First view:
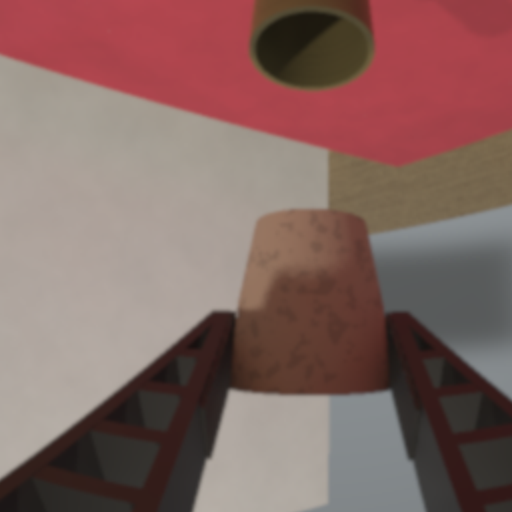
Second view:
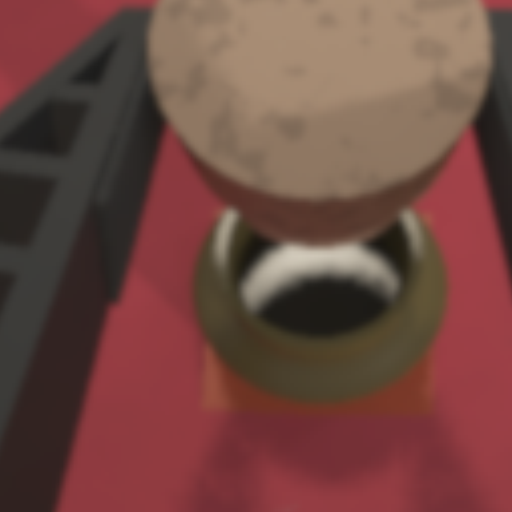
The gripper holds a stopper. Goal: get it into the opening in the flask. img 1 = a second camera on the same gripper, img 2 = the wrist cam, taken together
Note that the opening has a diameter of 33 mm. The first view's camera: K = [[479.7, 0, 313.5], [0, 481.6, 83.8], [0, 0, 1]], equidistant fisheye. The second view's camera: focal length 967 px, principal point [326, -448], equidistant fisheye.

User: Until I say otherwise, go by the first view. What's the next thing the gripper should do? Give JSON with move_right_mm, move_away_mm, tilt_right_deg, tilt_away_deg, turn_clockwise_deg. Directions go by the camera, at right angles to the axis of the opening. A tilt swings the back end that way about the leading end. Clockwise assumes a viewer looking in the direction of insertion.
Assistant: {"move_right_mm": 0.2, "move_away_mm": -5.3, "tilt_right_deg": 0, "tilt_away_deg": -4, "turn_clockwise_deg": 0}
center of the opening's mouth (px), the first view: [311, 52]
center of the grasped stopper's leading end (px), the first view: [311, 226]
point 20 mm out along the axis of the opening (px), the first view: [311, 110]
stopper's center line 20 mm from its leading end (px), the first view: [310, 308]
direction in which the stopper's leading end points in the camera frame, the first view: [0.00, -0.83, 0.56]
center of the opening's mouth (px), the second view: [319, 253]
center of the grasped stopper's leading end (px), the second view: [318, 160]
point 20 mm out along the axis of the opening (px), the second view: [318, 234]
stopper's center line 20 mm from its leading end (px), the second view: [319, 108]
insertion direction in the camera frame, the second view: [0.00, 0.77, 0.63]
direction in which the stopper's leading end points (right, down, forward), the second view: [-0.01, 0.82, 0.58]
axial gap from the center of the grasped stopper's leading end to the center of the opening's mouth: 49.9 mm
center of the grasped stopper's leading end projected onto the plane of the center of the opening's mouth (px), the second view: [320, 226]
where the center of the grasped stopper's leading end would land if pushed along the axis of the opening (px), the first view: [311, 64]
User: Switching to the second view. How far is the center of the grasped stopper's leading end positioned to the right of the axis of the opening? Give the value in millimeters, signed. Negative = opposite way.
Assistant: 0.2
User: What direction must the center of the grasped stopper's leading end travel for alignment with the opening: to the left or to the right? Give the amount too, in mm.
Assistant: left, 0.2 mm
